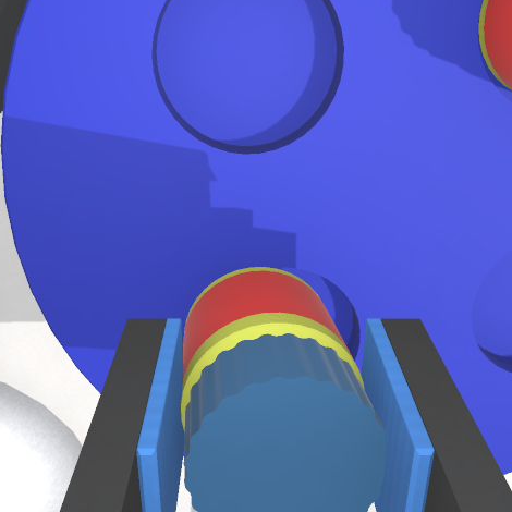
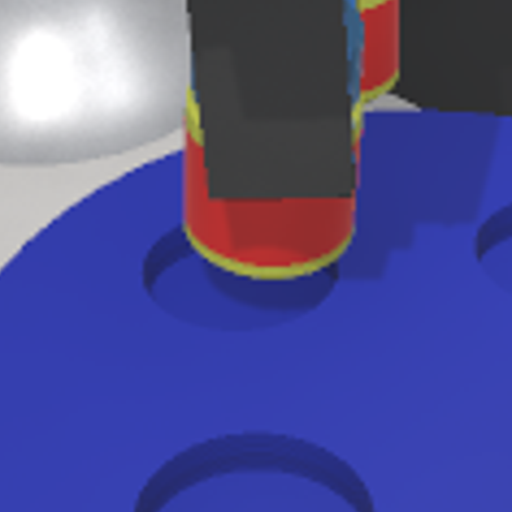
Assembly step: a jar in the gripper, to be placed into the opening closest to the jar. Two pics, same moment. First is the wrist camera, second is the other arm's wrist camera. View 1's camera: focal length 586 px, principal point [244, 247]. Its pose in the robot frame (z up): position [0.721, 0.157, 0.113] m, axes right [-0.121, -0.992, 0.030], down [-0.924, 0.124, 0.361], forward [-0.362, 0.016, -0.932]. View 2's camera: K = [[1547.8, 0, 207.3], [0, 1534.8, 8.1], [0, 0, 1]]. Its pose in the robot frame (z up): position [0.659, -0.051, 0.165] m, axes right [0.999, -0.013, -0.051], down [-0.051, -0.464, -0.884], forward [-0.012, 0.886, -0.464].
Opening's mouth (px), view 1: [280, 341]
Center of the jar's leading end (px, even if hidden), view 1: [256, 331]
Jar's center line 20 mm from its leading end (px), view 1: [268, 384]
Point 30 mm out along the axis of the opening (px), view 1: [297, 440]
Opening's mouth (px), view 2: [240, 267]
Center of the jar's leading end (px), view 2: [267, 231]
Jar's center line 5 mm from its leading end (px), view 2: [269, 208]
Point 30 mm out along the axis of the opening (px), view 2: [232, 113]
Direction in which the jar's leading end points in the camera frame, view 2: [-0.02, 0.86, 0.51]
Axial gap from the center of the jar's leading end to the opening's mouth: 4 mm
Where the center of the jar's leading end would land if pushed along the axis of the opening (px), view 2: [268, 249]
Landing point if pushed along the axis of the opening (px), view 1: [255, 322]

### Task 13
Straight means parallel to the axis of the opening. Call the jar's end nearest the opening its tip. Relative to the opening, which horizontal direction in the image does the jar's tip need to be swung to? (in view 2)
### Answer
Right

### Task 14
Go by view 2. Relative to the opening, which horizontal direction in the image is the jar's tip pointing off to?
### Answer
Left

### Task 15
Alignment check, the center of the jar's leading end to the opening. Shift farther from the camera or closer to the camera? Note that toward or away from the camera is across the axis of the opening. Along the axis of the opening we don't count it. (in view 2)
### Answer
Closer

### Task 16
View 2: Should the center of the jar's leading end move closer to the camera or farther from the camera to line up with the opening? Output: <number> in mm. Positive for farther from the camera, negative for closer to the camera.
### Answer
-5

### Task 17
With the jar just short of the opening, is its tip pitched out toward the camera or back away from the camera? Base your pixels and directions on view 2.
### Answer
Back away from the camera

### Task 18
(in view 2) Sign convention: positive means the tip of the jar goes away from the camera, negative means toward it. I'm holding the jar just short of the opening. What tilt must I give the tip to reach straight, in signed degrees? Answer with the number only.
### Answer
-3

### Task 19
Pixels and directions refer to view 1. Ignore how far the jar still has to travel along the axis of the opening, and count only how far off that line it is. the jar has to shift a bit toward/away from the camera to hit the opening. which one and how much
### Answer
away, 5 mm

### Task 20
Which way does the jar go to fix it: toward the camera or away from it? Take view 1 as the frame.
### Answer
Away from the camera, 5 mm.
